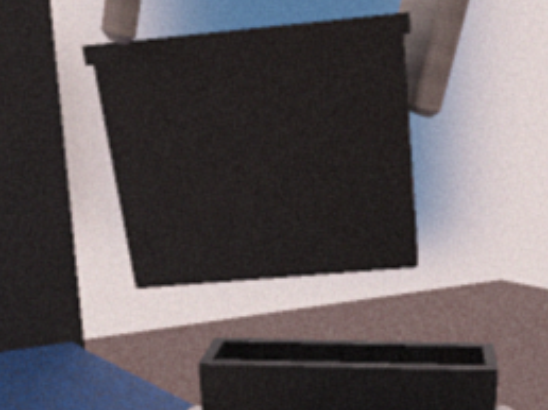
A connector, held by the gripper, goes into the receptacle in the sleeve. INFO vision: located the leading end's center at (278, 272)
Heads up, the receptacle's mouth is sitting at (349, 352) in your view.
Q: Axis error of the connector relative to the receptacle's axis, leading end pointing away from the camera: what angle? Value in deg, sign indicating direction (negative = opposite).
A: -1

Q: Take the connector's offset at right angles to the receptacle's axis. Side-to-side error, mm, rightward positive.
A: -8 mm

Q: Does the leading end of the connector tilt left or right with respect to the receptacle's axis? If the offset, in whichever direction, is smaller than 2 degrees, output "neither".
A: right

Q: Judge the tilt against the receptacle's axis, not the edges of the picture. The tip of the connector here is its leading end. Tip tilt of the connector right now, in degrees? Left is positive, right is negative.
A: -5°

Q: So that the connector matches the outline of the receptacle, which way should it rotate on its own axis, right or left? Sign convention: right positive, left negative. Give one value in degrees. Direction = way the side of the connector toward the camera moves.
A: 0

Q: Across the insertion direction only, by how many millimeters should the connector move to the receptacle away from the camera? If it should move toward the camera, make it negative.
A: +2 mm
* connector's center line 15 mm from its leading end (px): (261, 137)
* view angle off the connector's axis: 77 degrees
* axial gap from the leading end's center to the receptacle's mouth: 11 mm
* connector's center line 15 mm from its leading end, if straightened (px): (274, 136)
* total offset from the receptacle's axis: 9 mm
